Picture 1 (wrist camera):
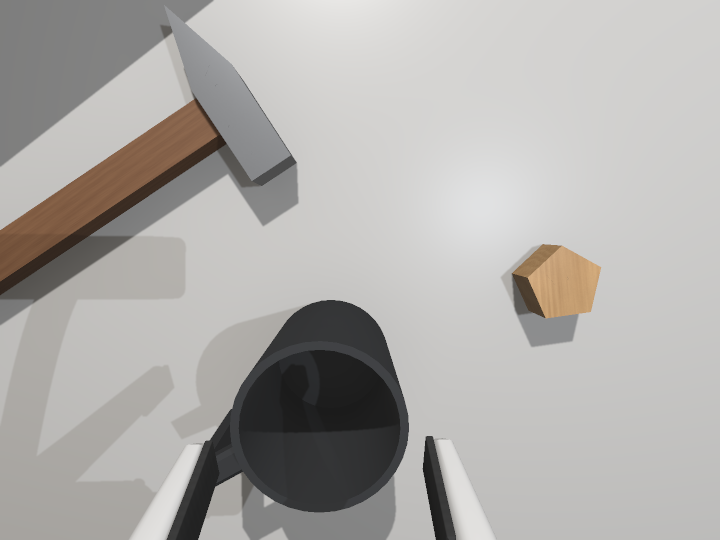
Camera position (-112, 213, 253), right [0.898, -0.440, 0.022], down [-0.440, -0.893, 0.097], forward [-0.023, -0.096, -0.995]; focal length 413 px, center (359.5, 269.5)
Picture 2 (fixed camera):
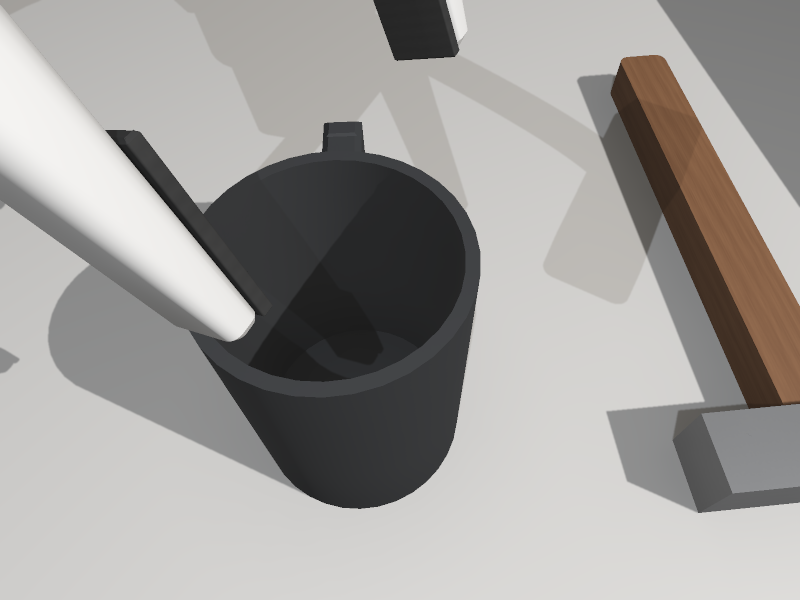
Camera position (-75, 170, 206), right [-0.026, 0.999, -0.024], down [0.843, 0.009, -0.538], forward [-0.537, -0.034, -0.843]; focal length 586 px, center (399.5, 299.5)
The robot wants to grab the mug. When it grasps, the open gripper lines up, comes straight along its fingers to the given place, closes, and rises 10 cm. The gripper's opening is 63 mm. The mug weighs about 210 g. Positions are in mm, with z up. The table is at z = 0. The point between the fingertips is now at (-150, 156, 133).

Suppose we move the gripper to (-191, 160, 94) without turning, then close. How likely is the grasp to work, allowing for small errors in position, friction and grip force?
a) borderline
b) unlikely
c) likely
a

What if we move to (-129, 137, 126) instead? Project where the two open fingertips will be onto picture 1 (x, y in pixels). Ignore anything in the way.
(310, 466) and (503, 461)

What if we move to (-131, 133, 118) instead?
(313, 464) and (494, 461)

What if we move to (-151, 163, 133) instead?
(203, 440) and (411, 436)

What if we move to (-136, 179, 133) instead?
(222, 370) and (434, 366)

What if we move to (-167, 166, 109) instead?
(183, 417) and (358, 414)

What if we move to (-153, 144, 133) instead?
(226, 494) and (431, 489)

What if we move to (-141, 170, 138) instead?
(217, 411) and (434, 407)

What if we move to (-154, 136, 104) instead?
(259, 464) and (425, 460)
